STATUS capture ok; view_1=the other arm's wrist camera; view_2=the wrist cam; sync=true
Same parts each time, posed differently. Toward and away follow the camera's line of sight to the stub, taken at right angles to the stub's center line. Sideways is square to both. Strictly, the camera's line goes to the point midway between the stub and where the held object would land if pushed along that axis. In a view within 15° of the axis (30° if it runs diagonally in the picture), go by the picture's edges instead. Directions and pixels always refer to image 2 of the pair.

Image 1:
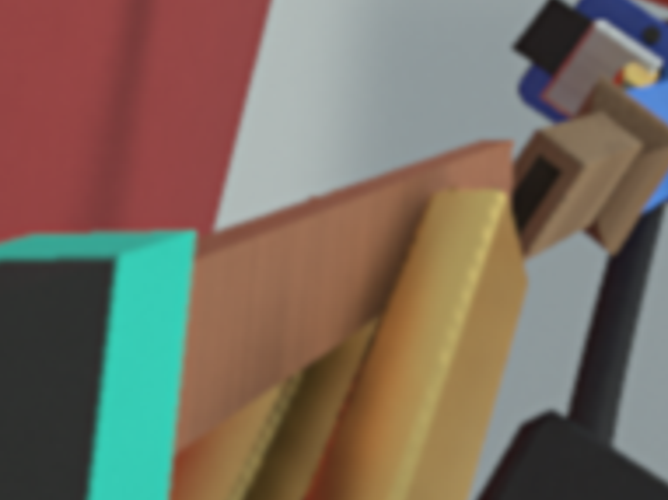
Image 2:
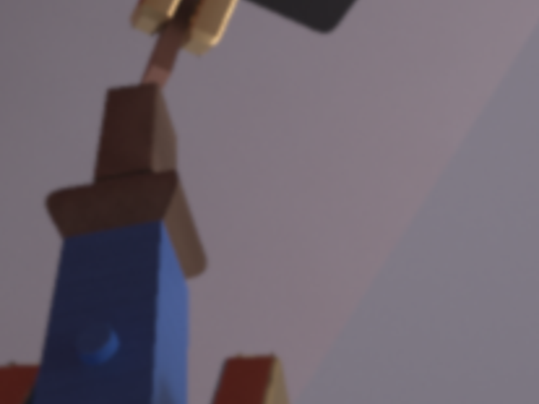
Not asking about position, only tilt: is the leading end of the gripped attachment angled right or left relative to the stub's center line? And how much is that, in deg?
Left, 8°
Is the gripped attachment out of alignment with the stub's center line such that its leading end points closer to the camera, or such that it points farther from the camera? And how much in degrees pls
Closer, 1°
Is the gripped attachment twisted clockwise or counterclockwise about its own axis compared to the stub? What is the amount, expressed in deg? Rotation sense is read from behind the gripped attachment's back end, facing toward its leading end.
Counterclockwise, 35°
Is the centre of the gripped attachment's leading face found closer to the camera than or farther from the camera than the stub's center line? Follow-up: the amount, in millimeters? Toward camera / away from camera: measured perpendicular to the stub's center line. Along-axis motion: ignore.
Closer, 4 mm
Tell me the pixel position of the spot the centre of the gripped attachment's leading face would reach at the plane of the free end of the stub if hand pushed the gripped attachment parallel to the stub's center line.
(158, 73)

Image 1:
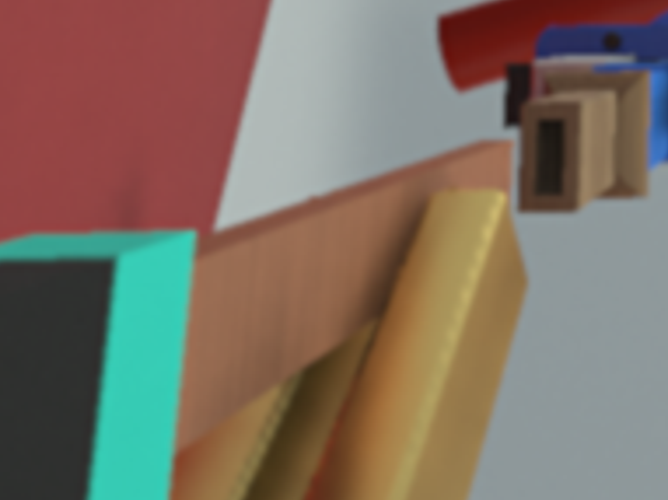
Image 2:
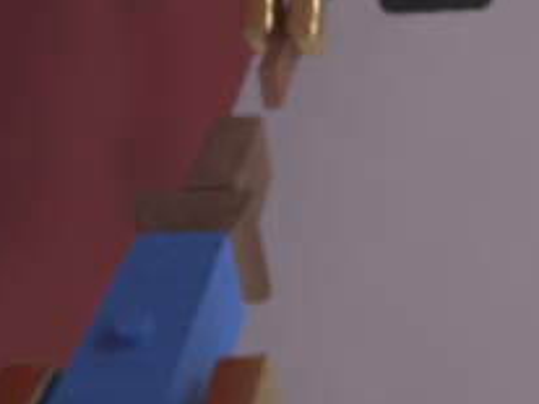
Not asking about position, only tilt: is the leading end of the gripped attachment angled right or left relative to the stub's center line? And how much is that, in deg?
0°
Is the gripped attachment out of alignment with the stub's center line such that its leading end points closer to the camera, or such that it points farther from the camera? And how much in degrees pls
0°
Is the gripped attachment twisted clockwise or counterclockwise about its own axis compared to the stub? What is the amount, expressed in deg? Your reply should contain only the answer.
0°
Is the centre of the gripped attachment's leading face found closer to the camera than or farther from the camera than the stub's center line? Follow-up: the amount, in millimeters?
0 mm
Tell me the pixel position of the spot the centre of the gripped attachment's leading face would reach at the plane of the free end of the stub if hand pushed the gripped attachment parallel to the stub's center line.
(269, 89)

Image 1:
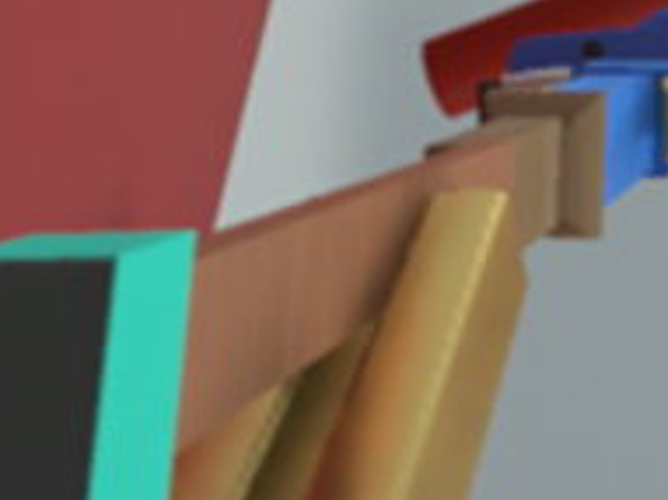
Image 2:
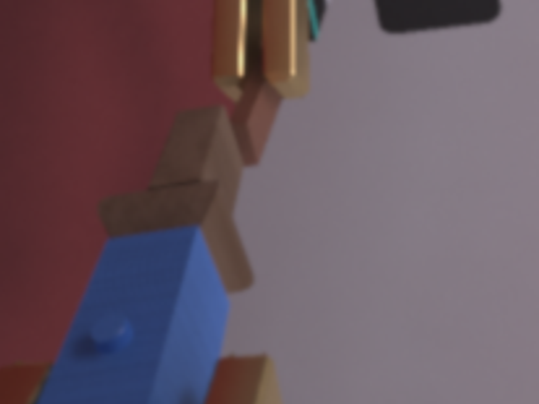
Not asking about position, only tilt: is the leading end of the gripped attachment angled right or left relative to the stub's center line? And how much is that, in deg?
Left, 5°
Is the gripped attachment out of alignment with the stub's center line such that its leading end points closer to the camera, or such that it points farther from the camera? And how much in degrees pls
0°
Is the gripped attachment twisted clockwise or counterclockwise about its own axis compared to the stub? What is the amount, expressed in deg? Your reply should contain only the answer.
Counterclockwise, 1°
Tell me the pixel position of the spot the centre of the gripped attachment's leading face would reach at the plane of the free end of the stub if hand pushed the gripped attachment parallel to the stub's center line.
(214, 134)

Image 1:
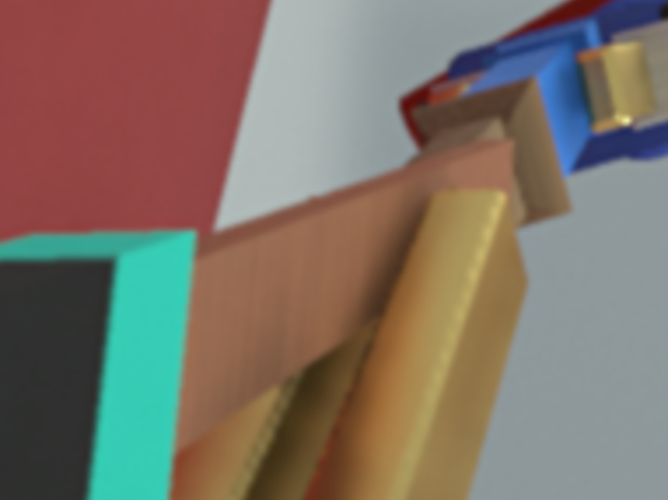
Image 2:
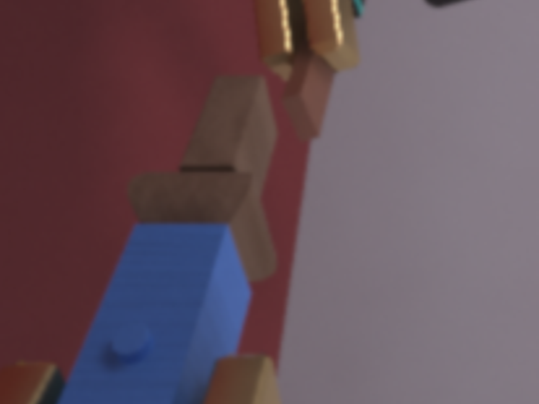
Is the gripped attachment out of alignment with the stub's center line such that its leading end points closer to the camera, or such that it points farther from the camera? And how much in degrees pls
Closer, 11°
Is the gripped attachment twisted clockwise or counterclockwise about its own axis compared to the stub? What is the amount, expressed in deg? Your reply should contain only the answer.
Clockwise, 14°
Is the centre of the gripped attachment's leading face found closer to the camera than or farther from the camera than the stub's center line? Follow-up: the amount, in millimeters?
0 mm
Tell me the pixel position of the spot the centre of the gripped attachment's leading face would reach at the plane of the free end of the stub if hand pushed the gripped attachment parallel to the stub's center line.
(249, 101)
